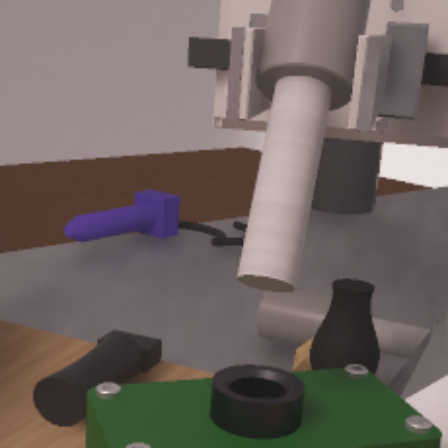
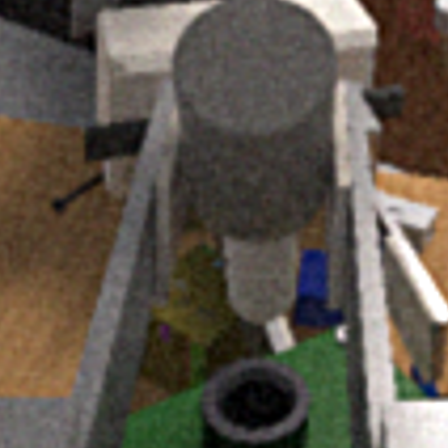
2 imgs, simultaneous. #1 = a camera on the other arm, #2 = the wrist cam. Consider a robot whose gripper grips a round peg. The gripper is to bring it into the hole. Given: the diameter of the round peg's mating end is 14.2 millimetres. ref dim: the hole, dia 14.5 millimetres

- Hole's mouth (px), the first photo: (258, 383)

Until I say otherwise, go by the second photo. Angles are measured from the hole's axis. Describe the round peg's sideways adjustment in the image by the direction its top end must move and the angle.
Right, 2°

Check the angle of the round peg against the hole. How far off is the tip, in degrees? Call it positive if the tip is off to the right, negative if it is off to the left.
+2°
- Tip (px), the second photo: (262, 288)
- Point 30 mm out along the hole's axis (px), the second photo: (262, 278)
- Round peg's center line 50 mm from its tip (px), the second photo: (259, 177)
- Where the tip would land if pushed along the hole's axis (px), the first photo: (256, 385)
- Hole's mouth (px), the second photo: (256, 397)
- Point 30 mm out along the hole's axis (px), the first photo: (269, 268)
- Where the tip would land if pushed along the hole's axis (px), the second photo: (257, 393)
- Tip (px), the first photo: (266, 283)
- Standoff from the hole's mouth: 2.6 cm

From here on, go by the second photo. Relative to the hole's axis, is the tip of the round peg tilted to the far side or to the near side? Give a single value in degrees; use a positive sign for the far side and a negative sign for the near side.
31

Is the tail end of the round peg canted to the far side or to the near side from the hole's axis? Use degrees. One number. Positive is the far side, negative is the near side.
-31
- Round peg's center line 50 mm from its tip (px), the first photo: (303, 92)

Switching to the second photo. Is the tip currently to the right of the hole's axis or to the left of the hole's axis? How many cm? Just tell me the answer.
0.0 cm

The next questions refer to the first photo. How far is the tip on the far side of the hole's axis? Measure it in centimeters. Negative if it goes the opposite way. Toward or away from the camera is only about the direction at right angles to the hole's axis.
-0.1
